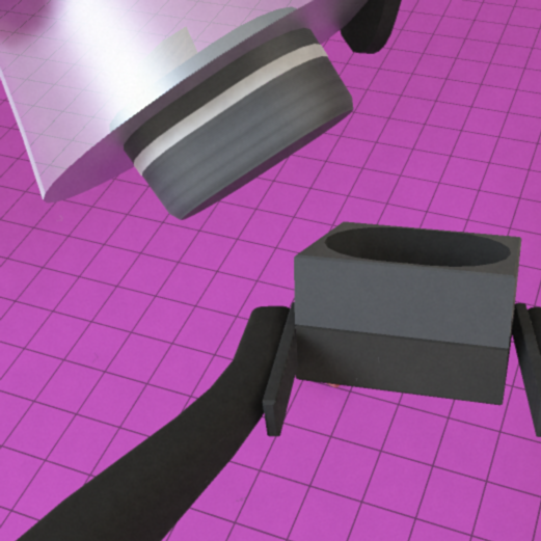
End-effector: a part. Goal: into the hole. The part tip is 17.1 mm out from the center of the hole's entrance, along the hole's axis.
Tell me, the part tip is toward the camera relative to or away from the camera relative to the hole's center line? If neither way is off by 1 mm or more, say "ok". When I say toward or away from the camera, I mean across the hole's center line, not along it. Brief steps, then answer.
Tip at [267, 165], hole at [417, 244]
Gap along the axis ≈ 17.1 mm
Pushed straight in, it lands at [271, 279]
Its miss has a component of 37.1 px toward the camera
Scale that way ≈ 1.59 px/mm
Offset = 37.1 / 1.59 = 23.3 mm
=> Toward

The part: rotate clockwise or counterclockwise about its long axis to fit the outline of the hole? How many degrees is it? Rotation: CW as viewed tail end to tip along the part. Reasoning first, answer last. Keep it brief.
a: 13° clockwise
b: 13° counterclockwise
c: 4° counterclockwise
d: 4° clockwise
Across its tip, its midline runs from [186, 218] to [352, 110]
Matched to the hole, that would run from [195, 214] to [348, 110]
So it's rolled about 13° counterclockwise
=> a

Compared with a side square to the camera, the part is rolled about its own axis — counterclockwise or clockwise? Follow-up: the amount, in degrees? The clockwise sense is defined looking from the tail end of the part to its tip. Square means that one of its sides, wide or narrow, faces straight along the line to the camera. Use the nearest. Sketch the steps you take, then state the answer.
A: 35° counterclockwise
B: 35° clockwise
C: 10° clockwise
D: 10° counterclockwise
Across its tip, its midline runs from [186, 218] to [352, 110]
Square to the camera, that would run from [182, 219] to [352, 111]
So it's rolled about 10° clockwise
=> C

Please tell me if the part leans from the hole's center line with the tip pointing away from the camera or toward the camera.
Toward

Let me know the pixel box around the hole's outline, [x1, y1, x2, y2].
[325, 227, 509, 266]

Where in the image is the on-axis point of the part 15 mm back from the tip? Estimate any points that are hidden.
[205, 71]

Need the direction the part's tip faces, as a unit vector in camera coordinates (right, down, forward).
[0.53, 0.82, 0.23]

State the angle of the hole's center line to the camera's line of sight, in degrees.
76
